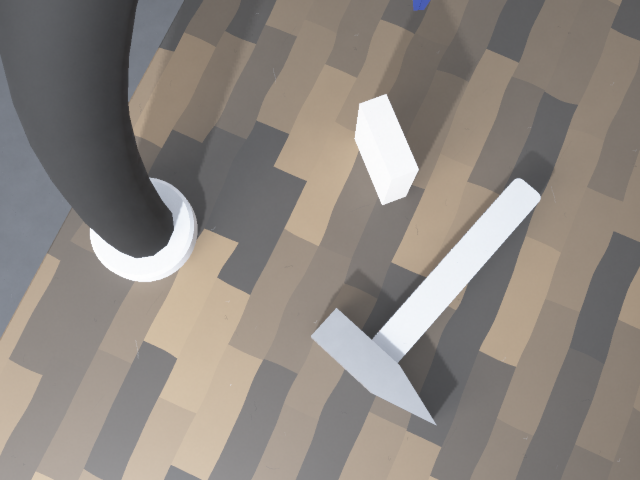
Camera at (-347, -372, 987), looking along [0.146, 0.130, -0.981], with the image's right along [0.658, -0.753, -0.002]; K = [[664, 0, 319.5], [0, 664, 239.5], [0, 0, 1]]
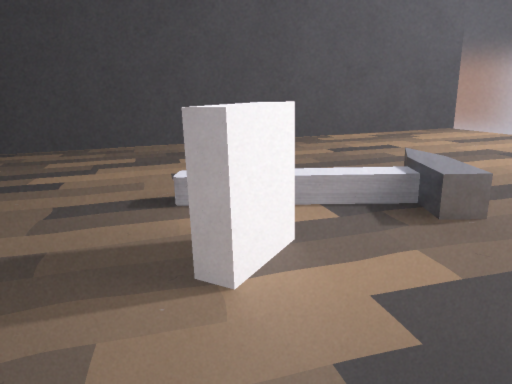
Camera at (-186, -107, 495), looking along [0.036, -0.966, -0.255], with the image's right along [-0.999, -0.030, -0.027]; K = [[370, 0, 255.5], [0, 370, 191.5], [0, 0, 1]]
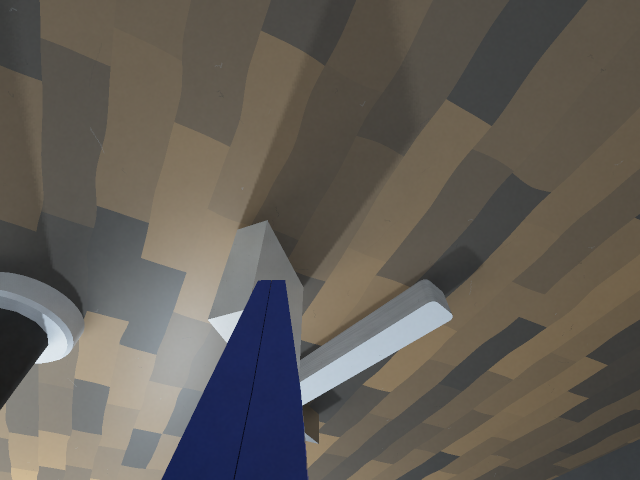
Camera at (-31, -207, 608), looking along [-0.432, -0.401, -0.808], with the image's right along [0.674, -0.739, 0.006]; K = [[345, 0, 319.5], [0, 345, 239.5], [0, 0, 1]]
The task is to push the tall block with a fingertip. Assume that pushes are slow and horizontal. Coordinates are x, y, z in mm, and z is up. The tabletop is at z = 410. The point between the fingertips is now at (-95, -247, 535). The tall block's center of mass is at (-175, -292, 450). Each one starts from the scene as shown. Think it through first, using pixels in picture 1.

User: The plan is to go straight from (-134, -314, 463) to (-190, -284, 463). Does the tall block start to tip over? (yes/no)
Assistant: Center of mass: (384, 152)
Path: (436, 128) to (365, 155)
The push is 53 mm up, and the edge of the base is 11 mm past the center of mass.
Tipping takes table friction over about 0.2, and most tables have more.
Answer: yes

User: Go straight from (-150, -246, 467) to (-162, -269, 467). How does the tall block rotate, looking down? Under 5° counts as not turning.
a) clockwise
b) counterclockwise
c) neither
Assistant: Center of mass: (384, 152)
Path: (362, 90) to (374, 118)
The line of the push goes through the center of mass.
That leaves almost no lever to turn it.
Answer: c

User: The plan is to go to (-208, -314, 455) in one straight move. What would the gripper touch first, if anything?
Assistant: Path of the gripper's tip: (417, 1) to (378, 196)
Height above the table: 125 mm to 45 mm
After 85 mm, a finger hits the tall block at (395, 114).
Answer: The tall block

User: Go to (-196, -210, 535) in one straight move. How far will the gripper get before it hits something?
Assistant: Path of the gripper's tip: (417, 1) to (290, 65)
Height above the table: 125 mm to 125 mm
Nothing is in the way.
Answer: All the way
